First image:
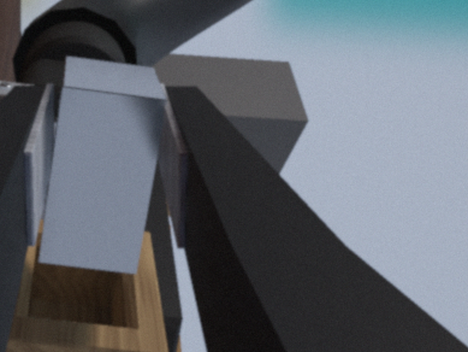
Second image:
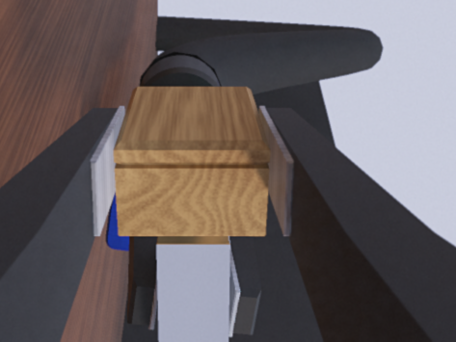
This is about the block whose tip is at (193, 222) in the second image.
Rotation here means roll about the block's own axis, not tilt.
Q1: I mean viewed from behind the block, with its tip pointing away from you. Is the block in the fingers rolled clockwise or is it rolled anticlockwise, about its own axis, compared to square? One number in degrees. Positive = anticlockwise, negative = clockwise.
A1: 2
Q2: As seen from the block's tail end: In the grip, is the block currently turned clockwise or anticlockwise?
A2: Anticlockwise
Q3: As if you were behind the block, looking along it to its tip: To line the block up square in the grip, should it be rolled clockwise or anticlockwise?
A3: Clockwise
